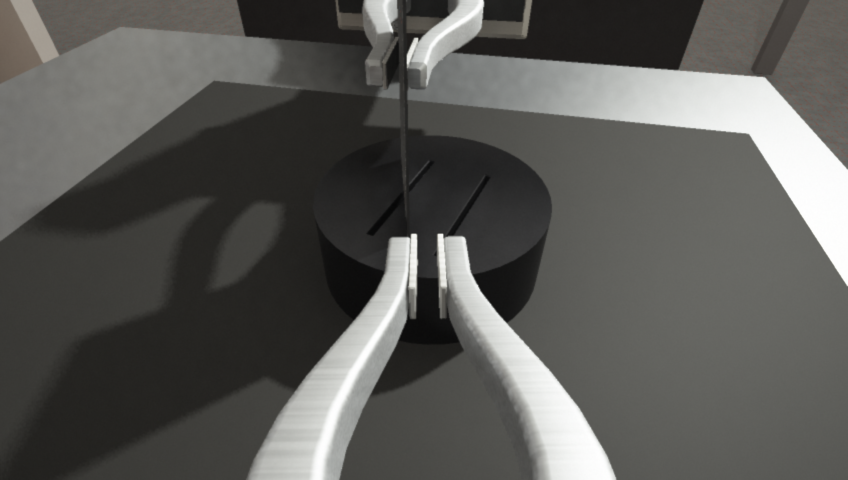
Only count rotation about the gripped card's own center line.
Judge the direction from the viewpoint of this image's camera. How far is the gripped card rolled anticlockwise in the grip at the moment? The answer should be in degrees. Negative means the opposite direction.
11.8
